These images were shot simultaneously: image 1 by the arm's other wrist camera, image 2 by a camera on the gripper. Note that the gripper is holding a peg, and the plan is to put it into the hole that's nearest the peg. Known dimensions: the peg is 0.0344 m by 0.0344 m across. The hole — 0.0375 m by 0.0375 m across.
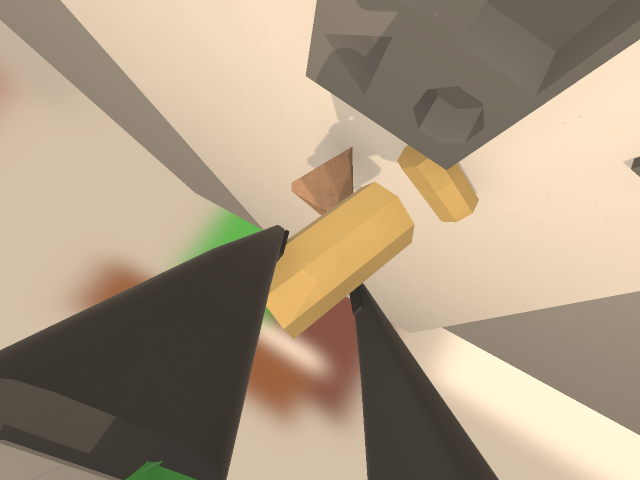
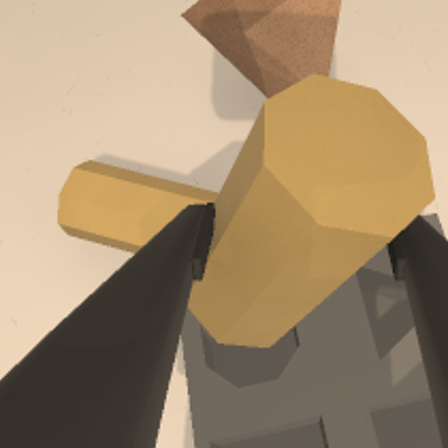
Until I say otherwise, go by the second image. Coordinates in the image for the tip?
(245, 286)
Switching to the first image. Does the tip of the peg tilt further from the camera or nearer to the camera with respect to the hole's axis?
further
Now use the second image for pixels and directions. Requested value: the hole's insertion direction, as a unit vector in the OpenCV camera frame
[0.00, 0.45, 0.89]
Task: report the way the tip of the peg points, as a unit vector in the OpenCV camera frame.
[-0.35, 0.49, 0.79]
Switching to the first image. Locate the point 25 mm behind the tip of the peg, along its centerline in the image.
(347, 243)
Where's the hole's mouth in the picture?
(447, 117)
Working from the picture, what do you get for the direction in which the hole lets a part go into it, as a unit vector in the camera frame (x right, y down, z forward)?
[0.51, -0.83, 0.23]
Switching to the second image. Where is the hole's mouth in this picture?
(249, 335)
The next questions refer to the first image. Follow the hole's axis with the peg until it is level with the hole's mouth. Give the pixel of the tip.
(444, 110)
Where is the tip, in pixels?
(385, 214)
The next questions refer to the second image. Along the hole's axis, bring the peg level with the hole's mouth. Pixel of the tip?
(260, 340)
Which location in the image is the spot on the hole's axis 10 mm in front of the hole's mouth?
(247, 330)
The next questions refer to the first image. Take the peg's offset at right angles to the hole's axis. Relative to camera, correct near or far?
Far
